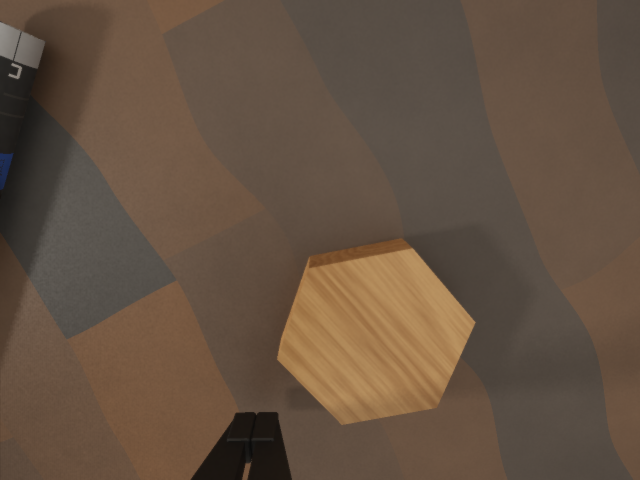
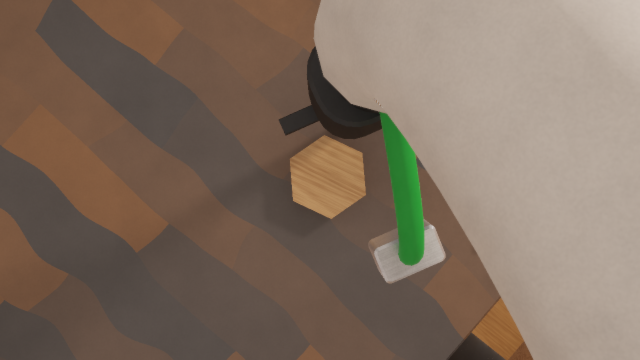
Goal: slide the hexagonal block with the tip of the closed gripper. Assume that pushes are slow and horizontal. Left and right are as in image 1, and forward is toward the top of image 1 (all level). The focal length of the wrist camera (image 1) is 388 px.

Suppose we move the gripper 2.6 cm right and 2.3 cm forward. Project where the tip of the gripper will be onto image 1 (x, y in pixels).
(329, 365)

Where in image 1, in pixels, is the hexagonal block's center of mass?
(372, 330)

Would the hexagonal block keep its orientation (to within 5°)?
Yes.

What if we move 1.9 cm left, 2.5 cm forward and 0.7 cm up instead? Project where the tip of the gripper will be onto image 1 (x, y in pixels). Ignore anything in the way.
(193, 371)

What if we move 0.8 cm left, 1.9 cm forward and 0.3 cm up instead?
(230, 379)

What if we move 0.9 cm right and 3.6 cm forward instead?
(280, 331)
